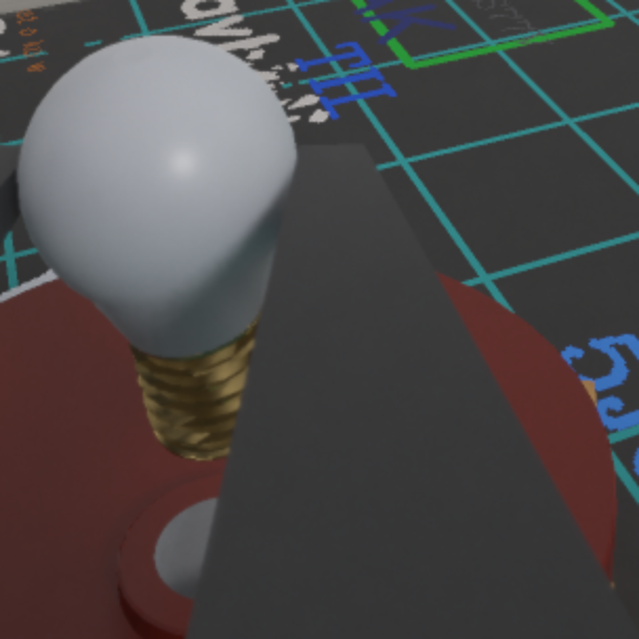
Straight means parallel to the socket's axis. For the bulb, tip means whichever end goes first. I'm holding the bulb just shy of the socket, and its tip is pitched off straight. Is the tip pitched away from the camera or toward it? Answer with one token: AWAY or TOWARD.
AWAY

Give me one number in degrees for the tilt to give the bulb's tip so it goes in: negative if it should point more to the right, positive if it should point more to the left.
+8°

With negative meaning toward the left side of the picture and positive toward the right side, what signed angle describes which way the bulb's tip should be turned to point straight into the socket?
-8°

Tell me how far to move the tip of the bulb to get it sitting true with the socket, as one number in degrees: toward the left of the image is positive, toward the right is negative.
8°

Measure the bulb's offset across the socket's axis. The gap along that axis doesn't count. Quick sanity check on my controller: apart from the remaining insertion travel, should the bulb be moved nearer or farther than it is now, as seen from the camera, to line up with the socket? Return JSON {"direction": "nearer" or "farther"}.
{"direction": "nearer"}

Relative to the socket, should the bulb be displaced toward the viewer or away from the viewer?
Toward the viewer
